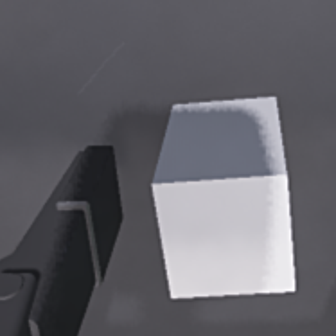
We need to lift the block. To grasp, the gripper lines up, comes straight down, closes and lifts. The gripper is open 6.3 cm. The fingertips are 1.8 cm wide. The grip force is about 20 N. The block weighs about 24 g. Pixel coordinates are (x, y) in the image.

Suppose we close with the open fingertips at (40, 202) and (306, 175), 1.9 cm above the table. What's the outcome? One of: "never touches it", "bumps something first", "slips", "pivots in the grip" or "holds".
holds
